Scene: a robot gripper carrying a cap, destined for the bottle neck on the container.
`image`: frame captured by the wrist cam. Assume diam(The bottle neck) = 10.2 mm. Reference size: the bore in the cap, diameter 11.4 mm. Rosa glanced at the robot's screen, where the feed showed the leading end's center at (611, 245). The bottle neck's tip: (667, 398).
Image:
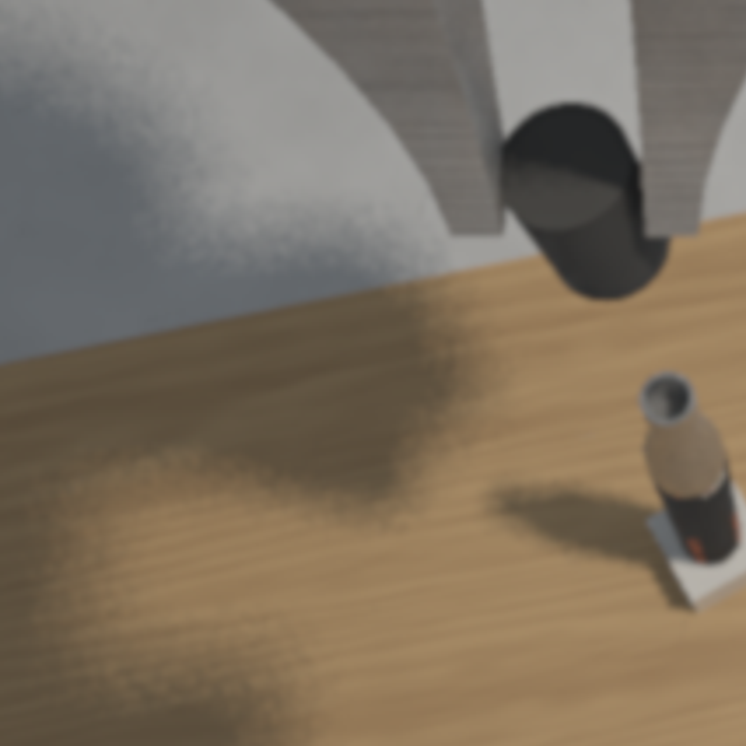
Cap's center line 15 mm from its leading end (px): (579, 192)
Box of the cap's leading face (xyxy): [552, 189, 671, 302]
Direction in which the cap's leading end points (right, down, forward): [0.18, 0.29, 0.94]
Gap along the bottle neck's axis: 69.6 mm
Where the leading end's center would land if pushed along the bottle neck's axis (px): (665, 409)
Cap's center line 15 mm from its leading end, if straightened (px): (593, 190)

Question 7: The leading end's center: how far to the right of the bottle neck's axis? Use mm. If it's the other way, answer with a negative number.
-0.9

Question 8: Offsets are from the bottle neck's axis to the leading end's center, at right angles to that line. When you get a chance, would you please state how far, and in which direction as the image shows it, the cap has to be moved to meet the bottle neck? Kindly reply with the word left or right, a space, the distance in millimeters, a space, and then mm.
right 0.9 mm

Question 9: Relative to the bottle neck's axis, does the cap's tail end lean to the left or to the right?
Left
